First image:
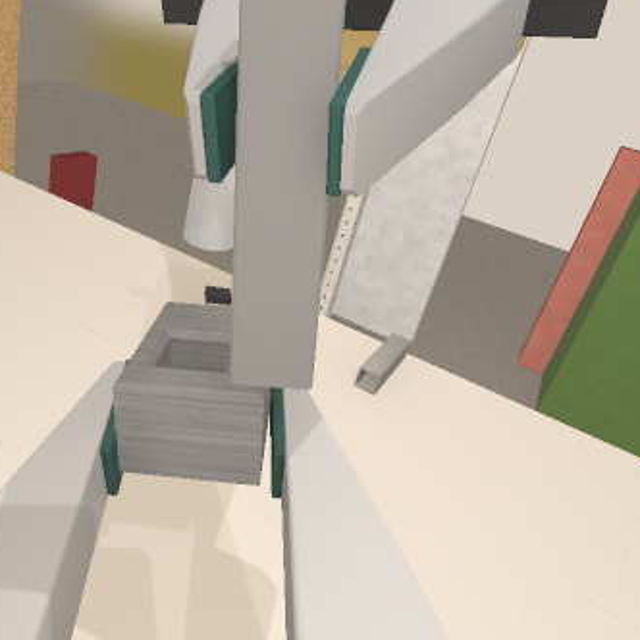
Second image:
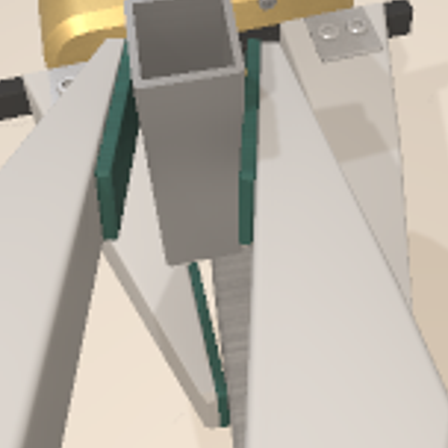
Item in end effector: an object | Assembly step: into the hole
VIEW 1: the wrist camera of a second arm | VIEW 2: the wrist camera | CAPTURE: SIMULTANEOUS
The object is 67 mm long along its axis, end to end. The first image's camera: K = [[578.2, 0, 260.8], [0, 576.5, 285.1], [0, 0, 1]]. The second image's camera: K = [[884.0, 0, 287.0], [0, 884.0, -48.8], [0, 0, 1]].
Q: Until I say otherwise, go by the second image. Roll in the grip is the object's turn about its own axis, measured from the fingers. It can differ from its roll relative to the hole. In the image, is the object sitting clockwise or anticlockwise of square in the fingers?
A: anticlockwise
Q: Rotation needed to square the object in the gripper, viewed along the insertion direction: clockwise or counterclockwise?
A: Clockwise
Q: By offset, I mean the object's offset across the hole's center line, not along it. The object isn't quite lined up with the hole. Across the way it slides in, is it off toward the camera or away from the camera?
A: away
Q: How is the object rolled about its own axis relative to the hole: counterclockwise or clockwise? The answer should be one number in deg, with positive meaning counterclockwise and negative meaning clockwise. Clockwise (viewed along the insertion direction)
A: 1.5
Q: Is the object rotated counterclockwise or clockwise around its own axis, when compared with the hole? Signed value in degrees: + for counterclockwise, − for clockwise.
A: 1.5
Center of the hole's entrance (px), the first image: (195, 349)
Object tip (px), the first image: (272, 366)
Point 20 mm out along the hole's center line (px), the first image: (195, 267)
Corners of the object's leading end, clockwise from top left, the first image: (237, 346), (311, 351), (312, 390), (228, 384)
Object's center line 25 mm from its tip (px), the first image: (279, 241)
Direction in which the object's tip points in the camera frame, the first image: [-0.04, 0.93, 0.36]
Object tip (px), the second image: (200, 222)
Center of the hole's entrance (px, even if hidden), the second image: (311, 322)
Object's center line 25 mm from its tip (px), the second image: (194, 166)
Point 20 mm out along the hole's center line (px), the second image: (318, 288)
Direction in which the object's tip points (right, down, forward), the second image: [-0.04, 0.63, 0.78]
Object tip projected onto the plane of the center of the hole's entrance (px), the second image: (201, 238)
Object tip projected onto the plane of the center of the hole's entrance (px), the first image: (270, 404)
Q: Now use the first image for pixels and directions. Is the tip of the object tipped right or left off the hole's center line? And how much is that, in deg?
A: 0.2 degrees right
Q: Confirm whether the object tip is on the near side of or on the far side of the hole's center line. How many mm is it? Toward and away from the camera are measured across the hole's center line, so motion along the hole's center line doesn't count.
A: 22.2 mm to the near side
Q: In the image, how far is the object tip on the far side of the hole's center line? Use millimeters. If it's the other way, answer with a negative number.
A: -22.2
